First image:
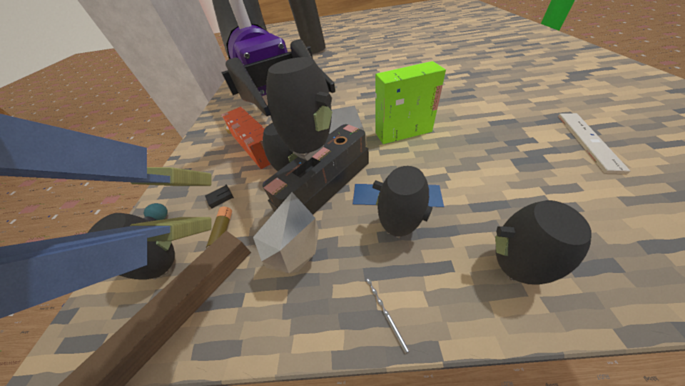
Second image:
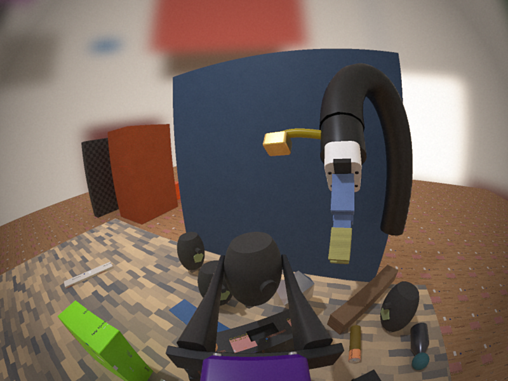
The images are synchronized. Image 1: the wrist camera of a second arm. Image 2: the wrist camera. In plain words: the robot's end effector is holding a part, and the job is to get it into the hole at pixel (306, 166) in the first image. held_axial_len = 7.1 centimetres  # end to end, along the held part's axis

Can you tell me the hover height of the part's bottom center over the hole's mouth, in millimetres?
29.2
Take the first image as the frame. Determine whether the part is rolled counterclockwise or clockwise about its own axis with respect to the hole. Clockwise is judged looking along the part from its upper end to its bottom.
Counterclockwise
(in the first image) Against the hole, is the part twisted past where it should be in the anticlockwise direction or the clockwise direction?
anticlockwise
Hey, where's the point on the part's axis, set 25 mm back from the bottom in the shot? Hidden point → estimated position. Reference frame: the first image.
[305, 127]
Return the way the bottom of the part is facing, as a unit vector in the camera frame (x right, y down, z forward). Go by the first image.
[0.09, 0.70, 0.71]
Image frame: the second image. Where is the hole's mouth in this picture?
[262, 331]
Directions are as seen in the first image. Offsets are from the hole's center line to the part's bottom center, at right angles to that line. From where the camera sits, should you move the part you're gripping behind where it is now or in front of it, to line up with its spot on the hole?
Behind
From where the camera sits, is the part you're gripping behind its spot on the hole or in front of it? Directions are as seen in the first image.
In front
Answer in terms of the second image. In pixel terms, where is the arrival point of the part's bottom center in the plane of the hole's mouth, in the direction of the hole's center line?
[257, 318]
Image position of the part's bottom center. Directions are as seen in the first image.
[311, 152]
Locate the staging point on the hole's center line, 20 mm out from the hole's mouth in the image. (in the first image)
[301, 151]
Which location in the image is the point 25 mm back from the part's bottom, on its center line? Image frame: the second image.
[255, 283]
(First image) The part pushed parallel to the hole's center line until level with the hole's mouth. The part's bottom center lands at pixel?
[317, 175]
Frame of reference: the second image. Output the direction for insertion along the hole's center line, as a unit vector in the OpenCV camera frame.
[0.03, 0.96, 0.28]
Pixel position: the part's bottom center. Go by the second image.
[256, 300]
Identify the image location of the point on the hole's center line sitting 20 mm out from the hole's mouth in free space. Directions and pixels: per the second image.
[262, 320]
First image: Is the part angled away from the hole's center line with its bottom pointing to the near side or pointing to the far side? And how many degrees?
2° to the near side
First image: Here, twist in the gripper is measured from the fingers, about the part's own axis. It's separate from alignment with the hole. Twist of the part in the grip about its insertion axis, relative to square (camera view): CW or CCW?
CCW
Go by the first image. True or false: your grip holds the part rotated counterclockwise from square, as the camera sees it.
True
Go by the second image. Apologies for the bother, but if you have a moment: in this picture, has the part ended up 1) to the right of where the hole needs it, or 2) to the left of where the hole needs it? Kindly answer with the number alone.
2
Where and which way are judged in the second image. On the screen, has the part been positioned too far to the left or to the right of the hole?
It has been positioned too far to the left.
